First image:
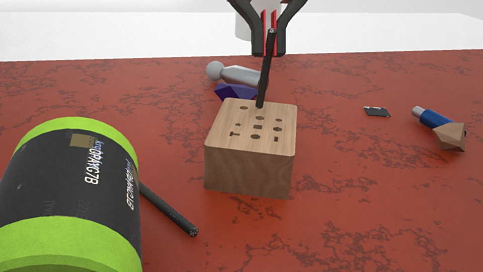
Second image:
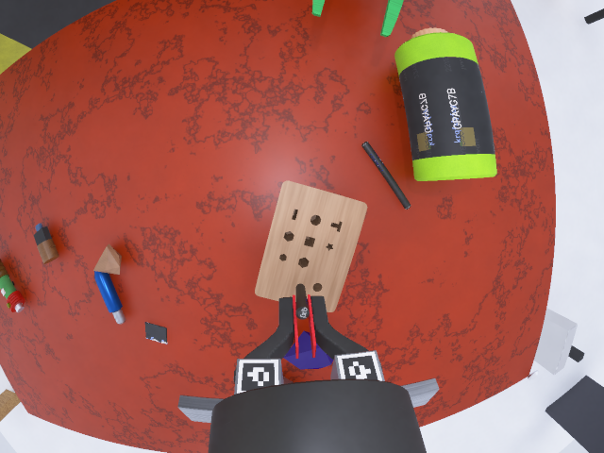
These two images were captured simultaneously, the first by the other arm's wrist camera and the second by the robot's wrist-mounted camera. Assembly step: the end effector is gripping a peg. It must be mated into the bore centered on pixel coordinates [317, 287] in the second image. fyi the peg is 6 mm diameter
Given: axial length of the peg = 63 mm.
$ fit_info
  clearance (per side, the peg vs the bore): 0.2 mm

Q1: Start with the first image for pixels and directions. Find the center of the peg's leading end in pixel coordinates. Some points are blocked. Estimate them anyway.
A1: (258, 107)

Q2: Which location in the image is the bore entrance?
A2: (243, 107)

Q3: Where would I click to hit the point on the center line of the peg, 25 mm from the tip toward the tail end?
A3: (263, 78)

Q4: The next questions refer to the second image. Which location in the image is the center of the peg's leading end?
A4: (300, 287)

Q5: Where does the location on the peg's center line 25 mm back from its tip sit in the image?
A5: (301, 295)

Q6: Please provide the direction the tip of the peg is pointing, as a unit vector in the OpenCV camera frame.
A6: [-0.02, 0.05, 1.00]

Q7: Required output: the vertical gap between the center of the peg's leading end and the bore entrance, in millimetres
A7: 1

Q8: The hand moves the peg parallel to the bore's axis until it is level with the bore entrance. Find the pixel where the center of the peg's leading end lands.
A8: (300, 287)

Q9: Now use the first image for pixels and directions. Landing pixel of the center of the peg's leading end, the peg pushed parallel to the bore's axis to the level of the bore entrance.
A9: (258, 108)

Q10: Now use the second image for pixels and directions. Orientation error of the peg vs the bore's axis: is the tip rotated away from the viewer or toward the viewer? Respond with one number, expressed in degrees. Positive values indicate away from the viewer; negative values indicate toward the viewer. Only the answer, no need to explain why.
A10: 11

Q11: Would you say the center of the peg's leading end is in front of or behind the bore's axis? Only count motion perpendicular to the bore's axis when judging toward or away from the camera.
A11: in front

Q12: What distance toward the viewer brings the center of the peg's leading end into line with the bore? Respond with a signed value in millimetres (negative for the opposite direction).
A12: -3

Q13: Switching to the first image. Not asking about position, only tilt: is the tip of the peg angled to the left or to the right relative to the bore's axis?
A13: left

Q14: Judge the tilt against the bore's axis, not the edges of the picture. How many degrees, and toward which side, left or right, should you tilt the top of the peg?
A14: 4 degrees, left
